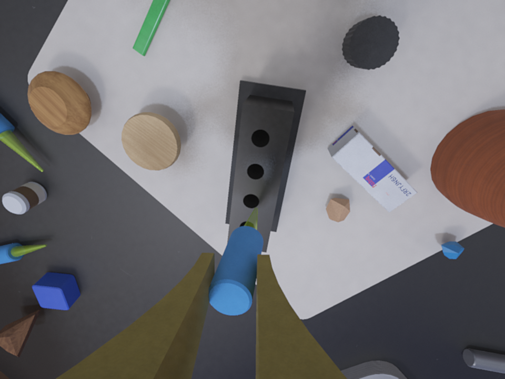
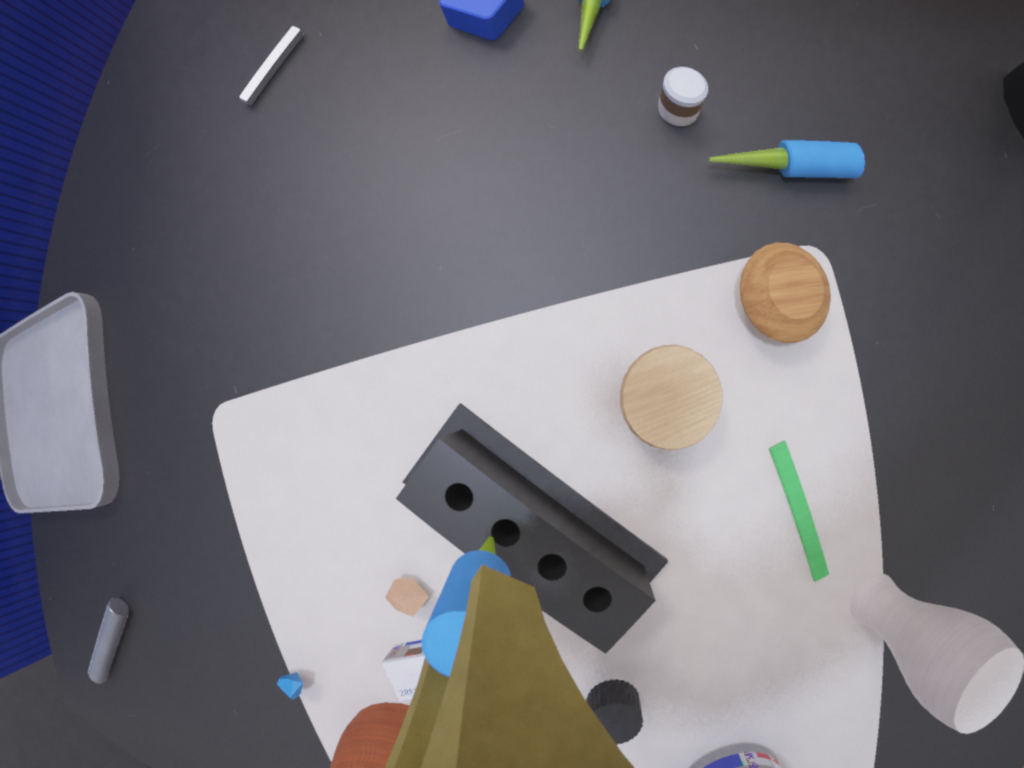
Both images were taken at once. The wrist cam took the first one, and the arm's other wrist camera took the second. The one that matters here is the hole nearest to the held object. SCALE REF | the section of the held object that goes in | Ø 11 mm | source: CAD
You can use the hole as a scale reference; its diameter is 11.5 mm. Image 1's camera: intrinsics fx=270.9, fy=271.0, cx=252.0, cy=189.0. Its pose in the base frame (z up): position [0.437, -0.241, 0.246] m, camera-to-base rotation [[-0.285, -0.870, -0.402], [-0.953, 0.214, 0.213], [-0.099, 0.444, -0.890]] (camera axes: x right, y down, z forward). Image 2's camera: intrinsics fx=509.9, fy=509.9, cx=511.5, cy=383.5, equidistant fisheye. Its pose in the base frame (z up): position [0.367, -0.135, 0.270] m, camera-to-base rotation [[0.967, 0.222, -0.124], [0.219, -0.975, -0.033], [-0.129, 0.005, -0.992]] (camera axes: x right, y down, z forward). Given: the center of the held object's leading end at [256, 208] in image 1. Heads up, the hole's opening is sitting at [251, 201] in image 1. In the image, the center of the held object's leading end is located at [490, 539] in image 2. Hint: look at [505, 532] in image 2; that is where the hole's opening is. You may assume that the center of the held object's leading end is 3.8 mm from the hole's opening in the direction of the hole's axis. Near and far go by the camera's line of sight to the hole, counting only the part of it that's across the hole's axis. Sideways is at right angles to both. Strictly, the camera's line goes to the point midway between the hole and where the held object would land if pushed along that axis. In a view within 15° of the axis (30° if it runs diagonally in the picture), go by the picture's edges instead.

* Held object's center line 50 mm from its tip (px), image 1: [243, 250]
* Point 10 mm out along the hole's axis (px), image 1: [249, 208]
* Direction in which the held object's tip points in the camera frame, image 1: [0.14, -0.37, 0.92]
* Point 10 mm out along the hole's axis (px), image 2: [501, 540]
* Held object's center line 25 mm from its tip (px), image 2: [484, 561]
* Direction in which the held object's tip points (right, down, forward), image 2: [0.04, 0.00, 1.00]
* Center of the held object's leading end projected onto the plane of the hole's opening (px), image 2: [492, 536]
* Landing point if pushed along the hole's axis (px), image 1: [256, 206]
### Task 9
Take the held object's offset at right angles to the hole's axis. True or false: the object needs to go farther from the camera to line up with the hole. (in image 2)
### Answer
False
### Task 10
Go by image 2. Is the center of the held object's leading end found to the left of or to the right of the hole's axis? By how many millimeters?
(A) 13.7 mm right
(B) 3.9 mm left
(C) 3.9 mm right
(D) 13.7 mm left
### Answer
B
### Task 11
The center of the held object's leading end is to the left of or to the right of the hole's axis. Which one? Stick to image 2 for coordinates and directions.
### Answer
Left
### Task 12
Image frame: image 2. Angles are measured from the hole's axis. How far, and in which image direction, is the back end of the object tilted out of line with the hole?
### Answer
5° to the right
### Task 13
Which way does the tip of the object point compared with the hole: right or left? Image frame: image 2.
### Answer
Left
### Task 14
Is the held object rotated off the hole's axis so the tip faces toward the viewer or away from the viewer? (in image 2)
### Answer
Away
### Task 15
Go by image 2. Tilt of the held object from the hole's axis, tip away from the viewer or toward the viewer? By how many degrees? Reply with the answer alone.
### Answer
Away, 2°
